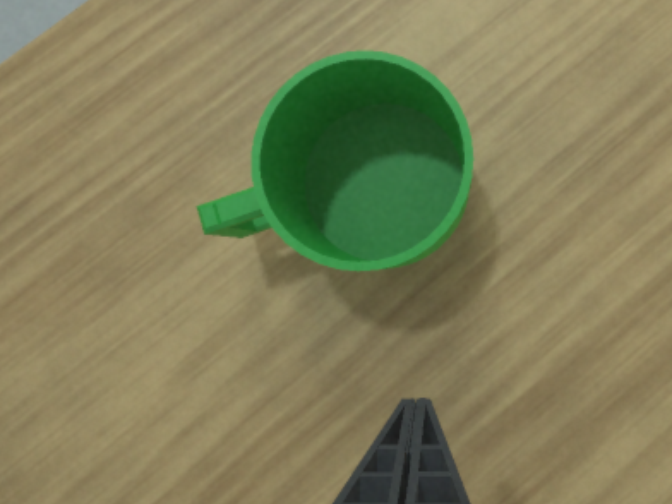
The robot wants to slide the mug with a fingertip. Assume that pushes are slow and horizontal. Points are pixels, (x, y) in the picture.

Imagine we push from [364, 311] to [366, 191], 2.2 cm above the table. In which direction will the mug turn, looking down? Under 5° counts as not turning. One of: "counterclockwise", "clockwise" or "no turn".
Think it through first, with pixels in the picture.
In the picture, it goes mostly up.
The center of mass is at [364, 177]. Projected to the push's height, it's at [368, 180].
The push's line passes through the center of mass.
Pushing up, through the center of mass, slides it with almost no turn.
Answer: no turn
